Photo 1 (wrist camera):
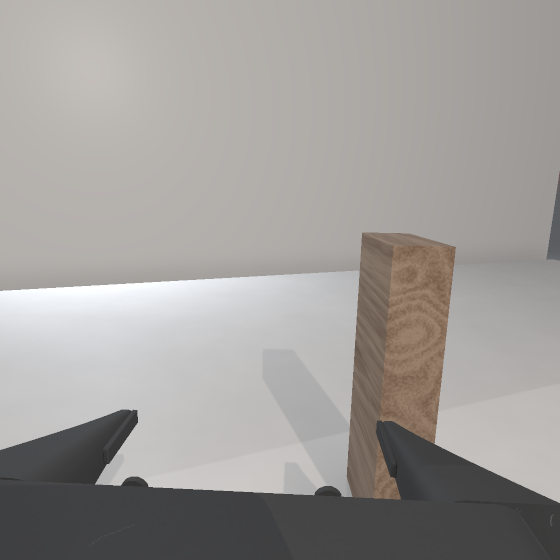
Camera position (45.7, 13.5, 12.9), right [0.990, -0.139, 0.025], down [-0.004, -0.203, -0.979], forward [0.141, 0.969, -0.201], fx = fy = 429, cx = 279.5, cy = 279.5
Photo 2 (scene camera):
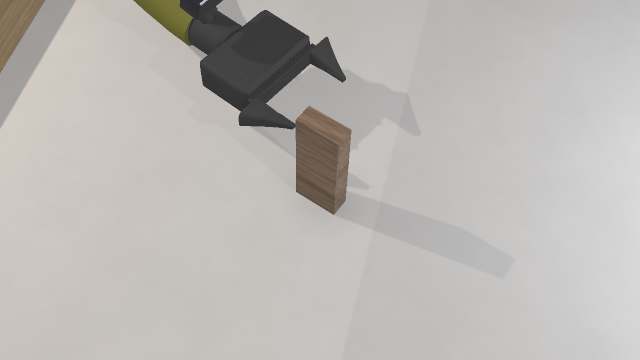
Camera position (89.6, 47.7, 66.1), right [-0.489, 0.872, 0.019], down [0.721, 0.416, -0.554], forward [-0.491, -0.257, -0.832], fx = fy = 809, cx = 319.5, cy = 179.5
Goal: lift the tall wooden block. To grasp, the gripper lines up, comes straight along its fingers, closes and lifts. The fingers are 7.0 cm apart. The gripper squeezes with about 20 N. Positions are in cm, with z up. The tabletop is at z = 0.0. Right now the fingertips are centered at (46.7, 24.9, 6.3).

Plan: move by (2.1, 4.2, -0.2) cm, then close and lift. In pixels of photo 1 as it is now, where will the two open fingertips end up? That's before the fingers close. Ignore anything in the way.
(211, 364) and (387, 371)

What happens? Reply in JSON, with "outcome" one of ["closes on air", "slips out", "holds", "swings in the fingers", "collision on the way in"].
{"outcome": "collision on the way in"}
